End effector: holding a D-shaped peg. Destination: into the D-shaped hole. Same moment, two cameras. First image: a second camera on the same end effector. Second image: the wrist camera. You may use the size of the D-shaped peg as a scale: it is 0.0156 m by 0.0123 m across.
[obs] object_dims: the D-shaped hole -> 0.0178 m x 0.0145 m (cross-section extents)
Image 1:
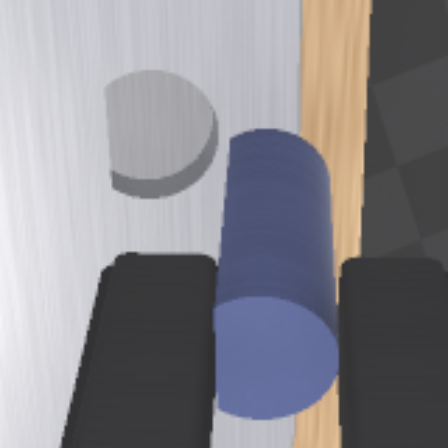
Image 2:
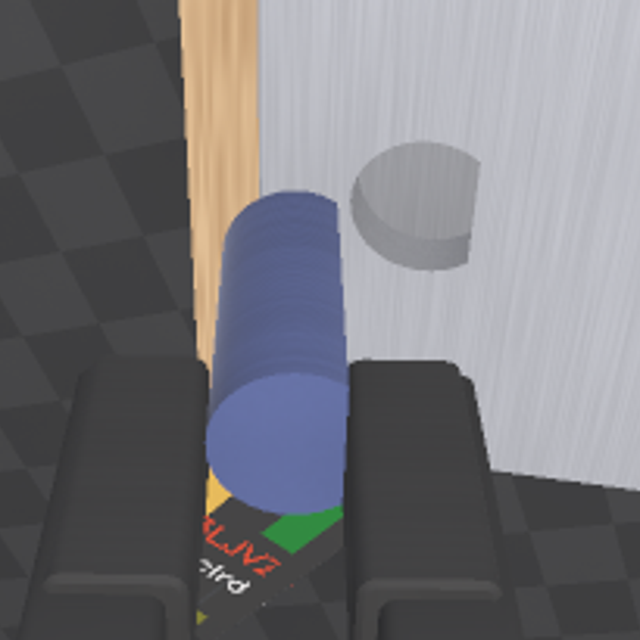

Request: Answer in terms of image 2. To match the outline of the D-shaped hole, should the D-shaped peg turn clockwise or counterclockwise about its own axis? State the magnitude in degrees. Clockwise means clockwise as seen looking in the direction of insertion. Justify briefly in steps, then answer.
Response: Across its tip, its midline runs from (237, 254) to (350, 256)
Matched to the D-shaped hole, that would run from (237, 254) to (350, 256)
So it's rolled about 0°
Answer: 0°
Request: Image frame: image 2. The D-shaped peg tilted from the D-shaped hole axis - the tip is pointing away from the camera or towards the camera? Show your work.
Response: If it were straight, the D-shaped peg would be seen about 37° from end-on
It's seen about 29° from end-on
Its tail end leans 37 - 29 = 8° towards the camera, so its tip points away from the camera
Answer: Away
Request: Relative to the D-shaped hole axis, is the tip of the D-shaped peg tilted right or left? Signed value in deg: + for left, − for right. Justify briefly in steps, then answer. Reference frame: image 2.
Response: Tip at (294, 255)
30 mm back along its center line: (294, 418)
If it were straight, that would be at (235, 444)
The difference has a component of 52.1 px right
At about 10.98 px/mm, that's 52.1 / 10.98 = 4.7 mm
Its tail end leans asin(4.7 / 30) = 9° that way, so its tip points left
Answer: 9
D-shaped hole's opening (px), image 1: (151, 136)
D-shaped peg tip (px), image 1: (267, 185)
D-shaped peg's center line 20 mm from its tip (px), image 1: (263, 278)
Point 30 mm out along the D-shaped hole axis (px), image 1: (172, 234)
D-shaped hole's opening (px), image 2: (426, 208)
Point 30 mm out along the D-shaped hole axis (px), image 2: (393, 375)
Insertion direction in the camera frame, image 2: [0.18, -0.67, 0.72]
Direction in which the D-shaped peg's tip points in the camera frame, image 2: [0.00, -0.59, 0.81]
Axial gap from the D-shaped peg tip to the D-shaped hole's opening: 14.4 mm
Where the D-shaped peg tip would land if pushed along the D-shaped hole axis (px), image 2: (316, 184)
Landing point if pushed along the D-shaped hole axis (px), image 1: (249, 143)
